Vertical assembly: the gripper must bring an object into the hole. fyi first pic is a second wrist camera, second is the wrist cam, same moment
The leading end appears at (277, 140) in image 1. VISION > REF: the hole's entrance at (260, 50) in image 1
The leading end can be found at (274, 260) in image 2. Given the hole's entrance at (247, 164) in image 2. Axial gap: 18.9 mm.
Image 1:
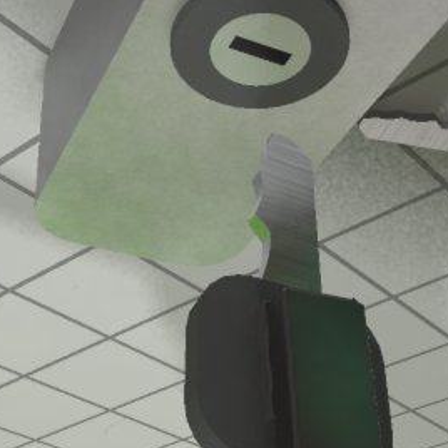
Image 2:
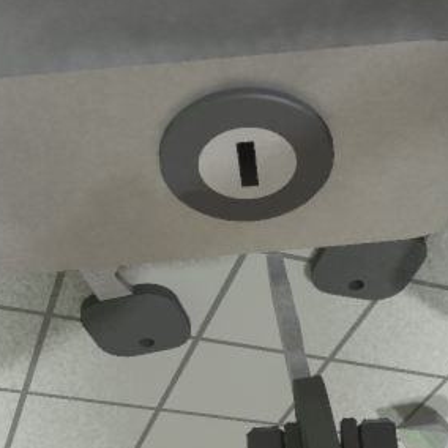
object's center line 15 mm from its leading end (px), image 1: (281, 223)
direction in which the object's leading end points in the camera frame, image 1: [-0.03, -0.79, 0.61]
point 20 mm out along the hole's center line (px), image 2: (255, 268)
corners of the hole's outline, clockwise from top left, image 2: (235, 142), (254, 140), (259, 185), (241, 187)
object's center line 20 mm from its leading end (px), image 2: (298, 371)
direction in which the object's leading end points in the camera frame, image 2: [-0.18, -0.81, 0.56]
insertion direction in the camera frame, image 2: [-0.09, -0.86, 0.50]
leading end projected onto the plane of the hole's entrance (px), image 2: (265, 163)
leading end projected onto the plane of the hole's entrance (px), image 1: (269, 39)

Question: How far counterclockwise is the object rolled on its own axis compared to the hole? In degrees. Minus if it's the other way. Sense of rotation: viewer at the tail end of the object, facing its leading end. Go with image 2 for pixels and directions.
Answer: 0

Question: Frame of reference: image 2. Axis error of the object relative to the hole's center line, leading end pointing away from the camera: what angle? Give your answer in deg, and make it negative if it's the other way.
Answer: 5

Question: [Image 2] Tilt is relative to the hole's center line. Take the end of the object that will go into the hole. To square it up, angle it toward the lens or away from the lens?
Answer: Toward the lens

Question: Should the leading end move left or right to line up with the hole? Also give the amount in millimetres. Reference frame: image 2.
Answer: 2.7 mm left

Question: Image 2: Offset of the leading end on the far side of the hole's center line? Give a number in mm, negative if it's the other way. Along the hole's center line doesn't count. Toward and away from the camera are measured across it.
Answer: 0.1

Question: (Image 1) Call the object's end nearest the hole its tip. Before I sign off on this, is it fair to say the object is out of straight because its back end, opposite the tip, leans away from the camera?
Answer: No

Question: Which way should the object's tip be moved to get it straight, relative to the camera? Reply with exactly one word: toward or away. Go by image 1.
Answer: toward
